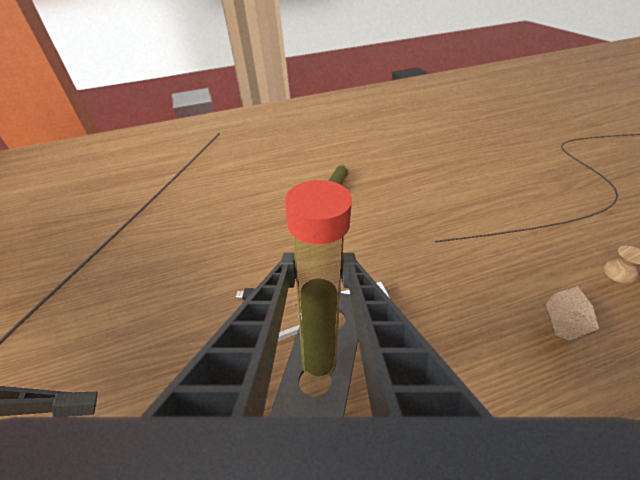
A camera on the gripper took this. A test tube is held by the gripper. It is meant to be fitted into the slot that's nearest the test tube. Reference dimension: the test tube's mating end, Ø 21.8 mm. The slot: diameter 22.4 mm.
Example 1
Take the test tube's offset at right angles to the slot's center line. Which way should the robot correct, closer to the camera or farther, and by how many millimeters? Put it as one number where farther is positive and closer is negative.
-1 mm
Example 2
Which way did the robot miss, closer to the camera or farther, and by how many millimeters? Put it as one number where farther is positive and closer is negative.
+1 mm
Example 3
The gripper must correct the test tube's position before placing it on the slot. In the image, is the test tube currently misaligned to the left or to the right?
To the right
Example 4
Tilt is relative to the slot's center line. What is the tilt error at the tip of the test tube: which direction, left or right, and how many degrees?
Left, 3°
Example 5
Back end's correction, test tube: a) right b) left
b
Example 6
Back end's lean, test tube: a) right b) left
a
